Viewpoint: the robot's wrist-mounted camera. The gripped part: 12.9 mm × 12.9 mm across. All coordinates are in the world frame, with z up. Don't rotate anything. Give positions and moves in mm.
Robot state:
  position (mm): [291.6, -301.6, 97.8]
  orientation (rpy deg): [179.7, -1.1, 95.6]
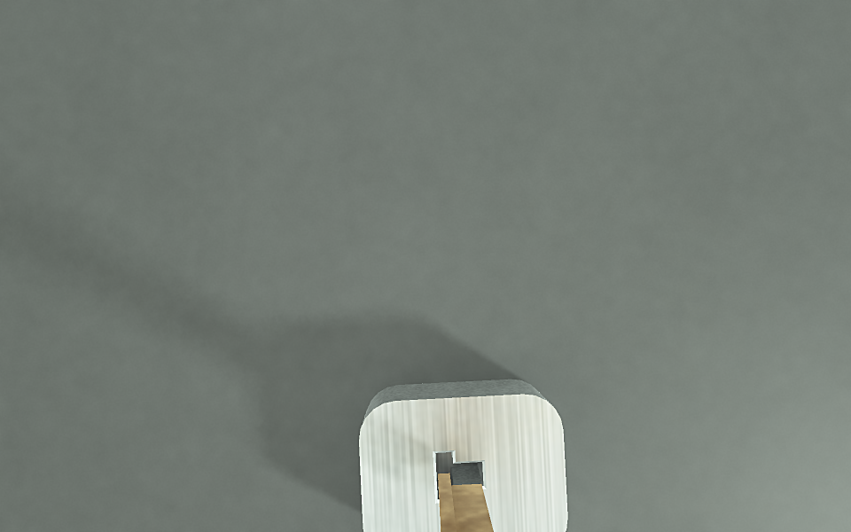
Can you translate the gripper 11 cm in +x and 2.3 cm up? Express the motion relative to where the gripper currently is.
[110.0, 0.0, 23.0]
